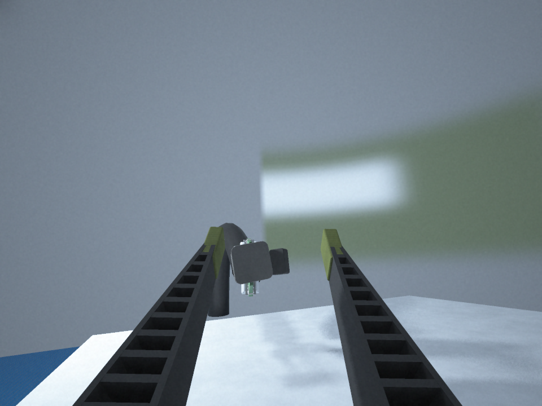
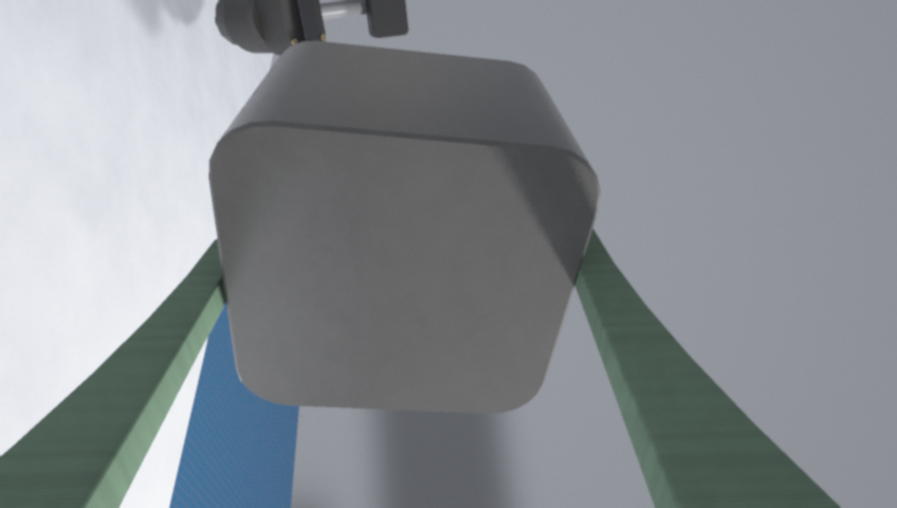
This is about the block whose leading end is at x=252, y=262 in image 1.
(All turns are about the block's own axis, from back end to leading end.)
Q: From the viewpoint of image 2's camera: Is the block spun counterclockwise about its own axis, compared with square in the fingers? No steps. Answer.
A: no
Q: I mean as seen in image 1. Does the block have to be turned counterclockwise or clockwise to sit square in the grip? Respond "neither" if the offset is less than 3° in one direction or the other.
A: clockwise
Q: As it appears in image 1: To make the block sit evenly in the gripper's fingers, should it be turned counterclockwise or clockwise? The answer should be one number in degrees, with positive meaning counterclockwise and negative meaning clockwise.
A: -7.9
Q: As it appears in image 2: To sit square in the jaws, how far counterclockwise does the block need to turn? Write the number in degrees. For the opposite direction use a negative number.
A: 7.9
